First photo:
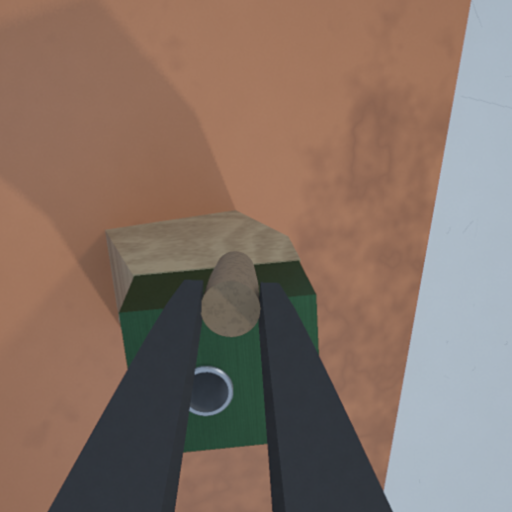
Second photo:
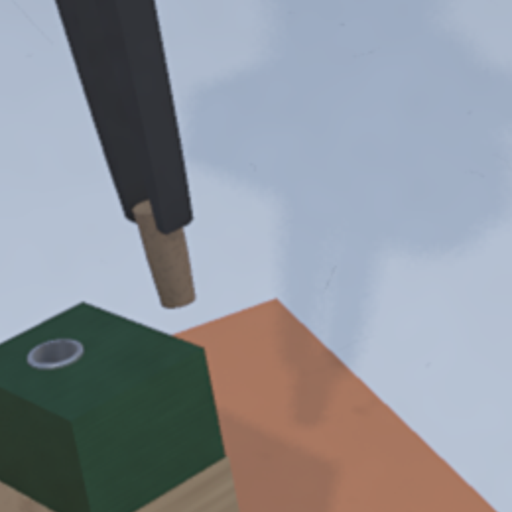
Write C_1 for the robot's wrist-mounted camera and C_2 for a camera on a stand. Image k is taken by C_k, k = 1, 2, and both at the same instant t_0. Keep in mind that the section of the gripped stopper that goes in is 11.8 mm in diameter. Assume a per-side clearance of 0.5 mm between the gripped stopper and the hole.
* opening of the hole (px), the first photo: (205, 392)
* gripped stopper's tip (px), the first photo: (235, 269)
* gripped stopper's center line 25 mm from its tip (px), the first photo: (231, 303)
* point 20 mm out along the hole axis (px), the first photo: (205, 433)
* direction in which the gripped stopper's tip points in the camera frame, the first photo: [0.02, -0.29, 0.96]
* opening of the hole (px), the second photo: (54, 352)
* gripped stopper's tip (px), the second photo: (178, 301)
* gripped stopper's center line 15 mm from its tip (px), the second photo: (166, 250)
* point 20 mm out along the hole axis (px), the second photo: (40, 284)
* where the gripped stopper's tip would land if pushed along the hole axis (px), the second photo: (180, 309)
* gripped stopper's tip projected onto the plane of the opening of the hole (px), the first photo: (234, 266)
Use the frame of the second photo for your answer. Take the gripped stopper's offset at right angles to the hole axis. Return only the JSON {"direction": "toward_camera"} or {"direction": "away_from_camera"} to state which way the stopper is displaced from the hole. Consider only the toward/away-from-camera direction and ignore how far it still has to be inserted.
{"direction": "away_from_camera"}
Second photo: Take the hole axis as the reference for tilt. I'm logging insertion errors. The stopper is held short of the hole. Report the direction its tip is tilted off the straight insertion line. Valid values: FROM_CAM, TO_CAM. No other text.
TO_CAM
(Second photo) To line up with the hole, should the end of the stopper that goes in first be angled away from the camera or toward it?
away
